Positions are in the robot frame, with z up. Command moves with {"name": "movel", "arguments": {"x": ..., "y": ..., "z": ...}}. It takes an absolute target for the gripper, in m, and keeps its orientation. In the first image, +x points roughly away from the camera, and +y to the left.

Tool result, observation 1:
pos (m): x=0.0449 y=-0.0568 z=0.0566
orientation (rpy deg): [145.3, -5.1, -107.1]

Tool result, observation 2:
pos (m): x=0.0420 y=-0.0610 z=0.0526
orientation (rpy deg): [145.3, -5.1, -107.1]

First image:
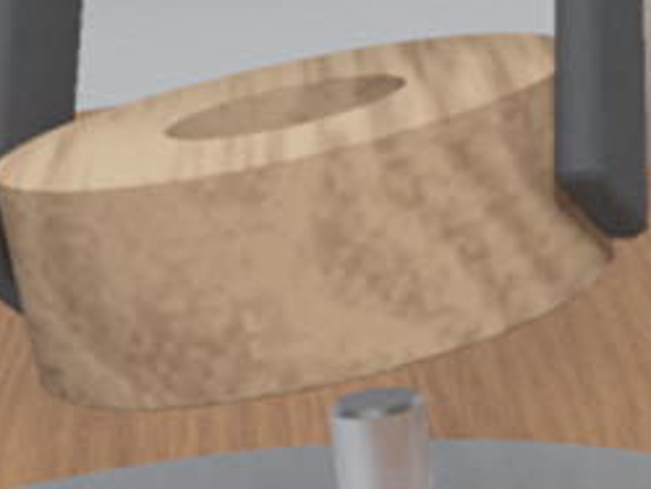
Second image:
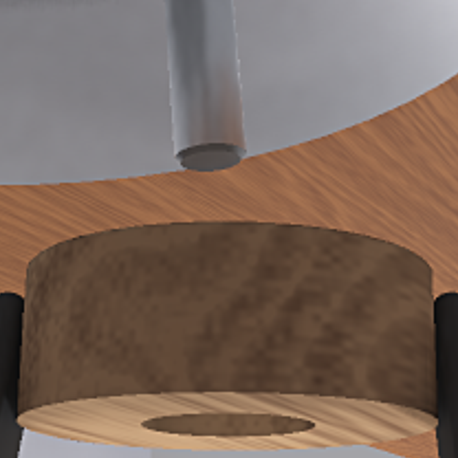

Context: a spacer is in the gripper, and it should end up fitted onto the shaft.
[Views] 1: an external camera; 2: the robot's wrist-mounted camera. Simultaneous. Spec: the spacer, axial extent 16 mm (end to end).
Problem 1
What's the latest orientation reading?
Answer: [145.3, -5.1, -107.1]

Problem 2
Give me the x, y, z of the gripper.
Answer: x=0.0420 y=-0.0610 z=0.0526
